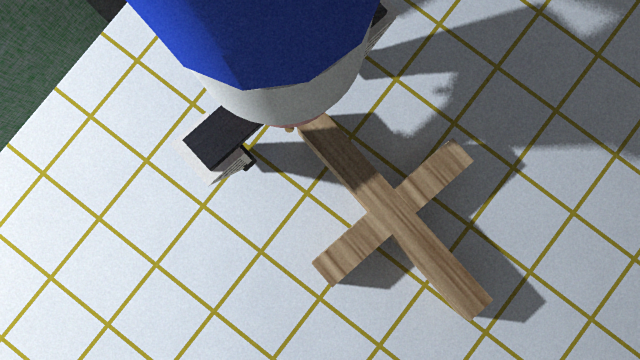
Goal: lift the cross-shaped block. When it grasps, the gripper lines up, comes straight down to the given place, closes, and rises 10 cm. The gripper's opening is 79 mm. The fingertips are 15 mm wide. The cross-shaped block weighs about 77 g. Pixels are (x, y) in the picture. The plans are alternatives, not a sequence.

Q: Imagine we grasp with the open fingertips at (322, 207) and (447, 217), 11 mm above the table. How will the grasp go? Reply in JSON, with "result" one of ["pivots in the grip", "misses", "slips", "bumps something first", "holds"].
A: {"result": "holds"}

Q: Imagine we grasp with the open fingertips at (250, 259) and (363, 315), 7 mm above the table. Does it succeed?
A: No

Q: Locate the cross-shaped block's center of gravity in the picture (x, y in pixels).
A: (390, 212)

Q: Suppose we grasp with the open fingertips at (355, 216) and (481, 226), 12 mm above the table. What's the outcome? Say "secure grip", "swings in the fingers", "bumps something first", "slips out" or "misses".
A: bumps something first

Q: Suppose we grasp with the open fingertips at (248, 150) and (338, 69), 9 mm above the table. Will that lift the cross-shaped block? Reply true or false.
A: false
